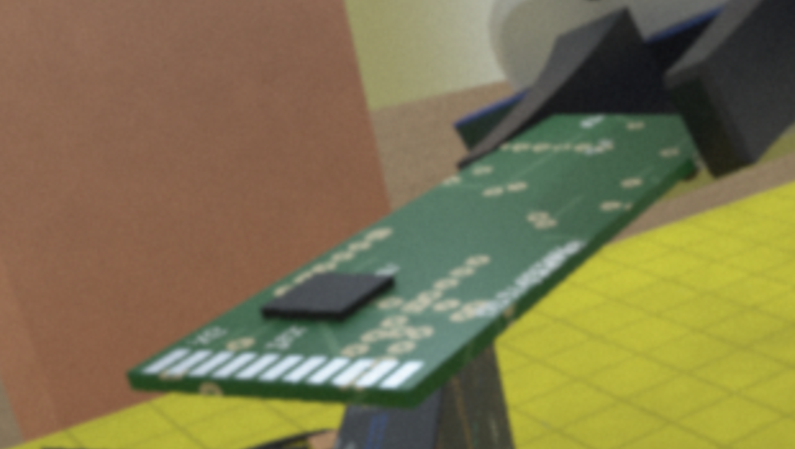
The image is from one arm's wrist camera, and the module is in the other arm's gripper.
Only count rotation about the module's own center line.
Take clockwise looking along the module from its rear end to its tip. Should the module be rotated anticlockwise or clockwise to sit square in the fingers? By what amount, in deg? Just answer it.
20° clockwise
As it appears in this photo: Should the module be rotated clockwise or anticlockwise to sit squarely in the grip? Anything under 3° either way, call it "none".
anticlockwise
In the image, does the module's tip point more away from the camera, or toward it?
toward
